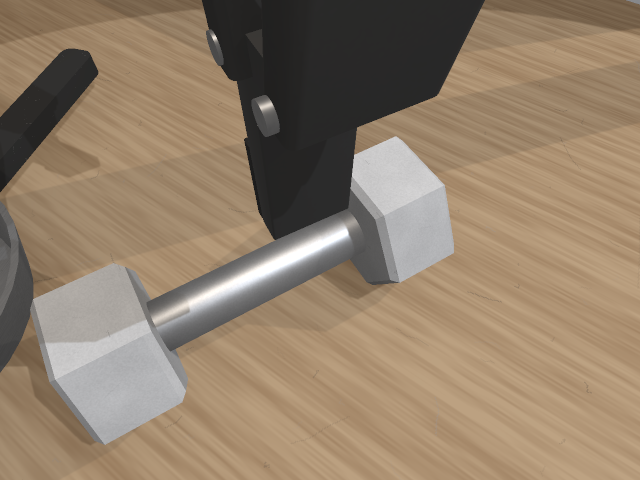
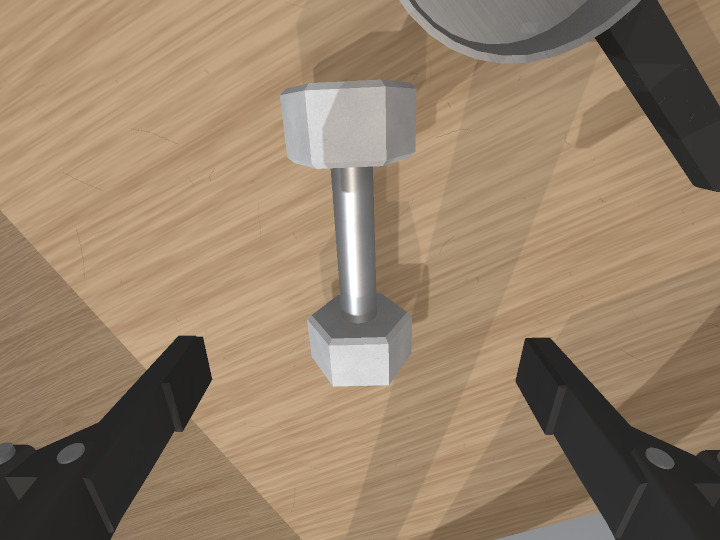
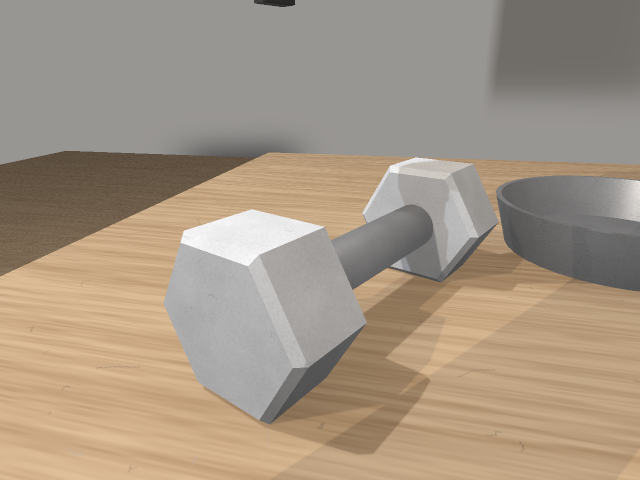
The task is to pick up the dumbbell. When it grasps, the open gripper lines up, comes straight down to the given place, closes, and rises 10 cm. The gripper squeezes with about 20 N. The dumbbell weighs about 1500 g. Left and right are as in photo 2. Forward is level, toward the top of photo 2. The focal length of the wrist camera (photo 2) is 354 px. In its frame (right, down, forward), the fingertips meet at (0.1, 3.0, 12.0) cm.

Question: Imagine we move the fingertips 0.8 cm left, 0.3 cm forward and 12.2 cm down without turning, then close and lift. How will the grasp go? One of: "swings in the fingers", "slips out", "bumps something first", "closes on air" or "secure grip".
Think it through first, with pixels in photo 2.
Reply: Open fingertips: (270, 234) and (432, 235)
Their height above the table: 1.9 cm
Way in: clear.
The fingers overlap it by 2.4 cm from their tips.
Width at the pads: 2.4 cm
Once gripped, the pads press on it head-on.
Weight: about 1500 g
Center of mass: (355, 244), 0.2 cm horizontally from the middle of where it's gripped
The pads can hold that.
Answer: secure grip
